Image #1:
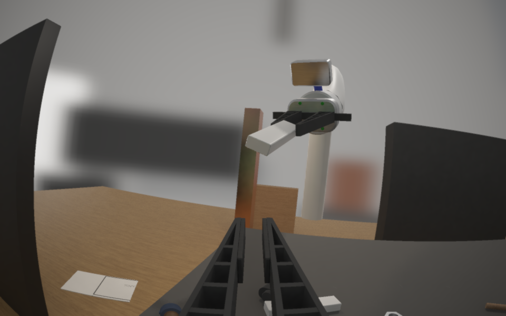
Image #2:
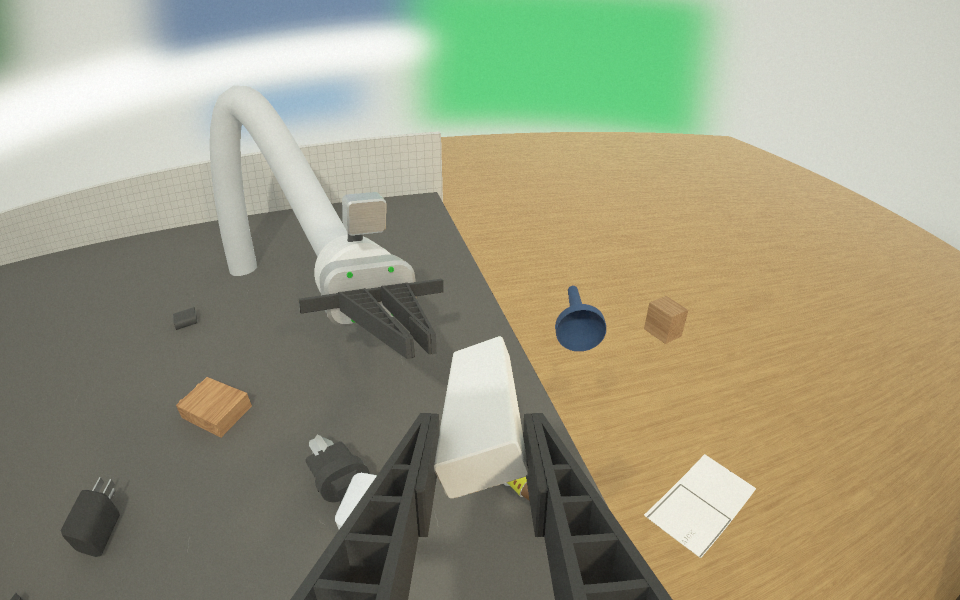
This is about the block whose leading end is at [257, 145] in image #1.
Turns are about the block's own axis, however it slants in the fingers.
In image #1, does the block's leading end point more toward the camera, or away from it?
toward

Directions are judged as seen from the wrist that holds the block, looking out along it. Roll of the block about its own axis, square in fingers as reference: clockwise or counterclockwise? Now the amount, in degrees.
20° counterclockwise
